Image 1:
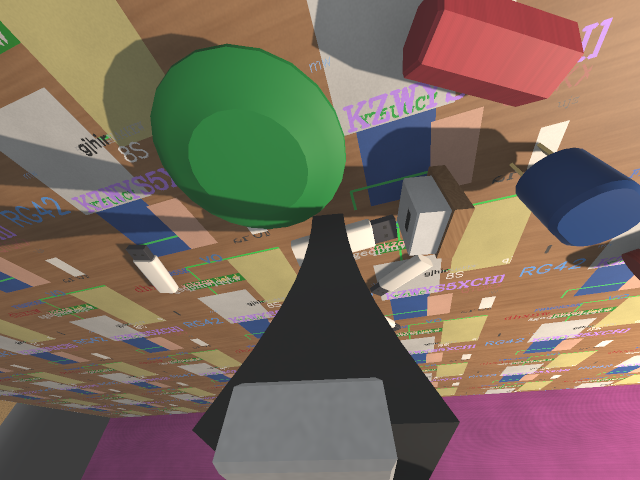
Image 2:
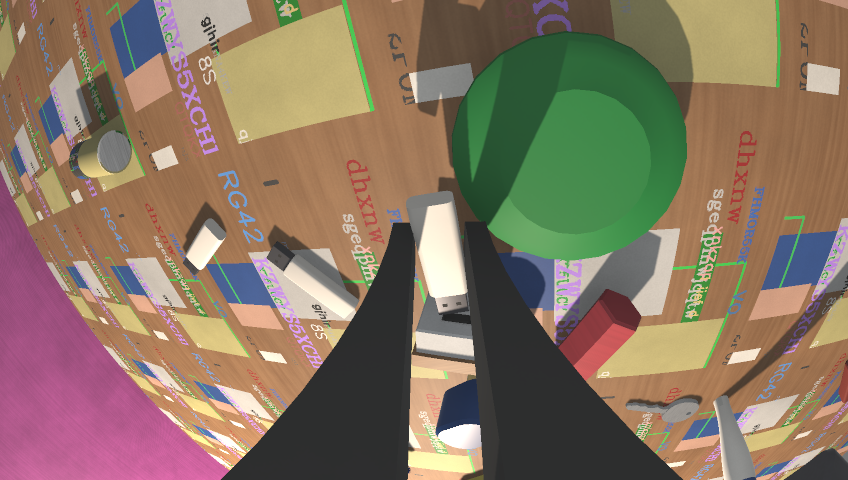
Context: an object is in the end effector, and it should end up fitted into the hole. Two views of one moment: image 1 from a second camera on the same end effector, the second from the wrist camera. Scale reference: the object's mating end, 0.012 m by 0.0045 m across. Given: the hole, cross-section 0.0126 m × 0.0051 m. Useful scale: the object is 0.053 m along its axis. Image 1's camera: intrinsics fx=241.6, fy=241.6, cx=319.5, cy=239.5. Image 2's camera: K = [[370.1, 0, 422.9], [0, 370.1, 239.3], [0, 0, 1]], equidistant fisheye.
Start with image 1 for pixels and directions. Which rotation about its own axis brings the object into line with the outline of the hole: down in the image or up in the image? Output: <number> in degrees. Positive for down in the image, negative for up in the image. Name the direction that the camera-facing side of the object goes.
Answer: 12
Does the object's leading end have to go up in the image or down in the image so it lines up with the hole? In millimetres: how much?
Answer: up, 2 mm
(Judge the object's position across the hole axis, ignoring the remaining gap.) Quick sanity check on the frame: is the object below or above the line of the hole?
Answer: Below
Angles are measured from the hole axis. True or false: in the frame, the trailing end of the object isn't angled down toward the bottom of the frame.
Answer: False
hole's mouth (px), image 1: [407, 220]
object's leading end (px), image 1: [395, 226]
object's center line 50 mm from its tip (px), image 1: [300, 252]
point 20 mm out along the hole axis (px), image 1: [367, 224]
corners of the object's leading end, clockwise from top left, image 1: [392, 213], [395, 218], [398, 238], [395, 233]
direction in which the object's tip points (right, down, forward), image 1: [0.96, -0.27, -0.10]
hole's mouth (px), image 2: [457, 318]
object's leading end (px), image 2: [453, 309]
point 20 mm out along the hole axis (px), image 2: [459, 281]
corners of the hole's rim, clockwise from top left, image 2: [443, 311], [473, 315], [471, 324], [441, 320]
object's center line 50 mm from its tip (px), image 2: [431, 207]
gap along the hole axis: 6 mm
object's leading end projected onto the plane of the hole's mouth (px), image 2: [453, 319]
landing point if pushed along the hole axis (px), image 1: [407, 225]
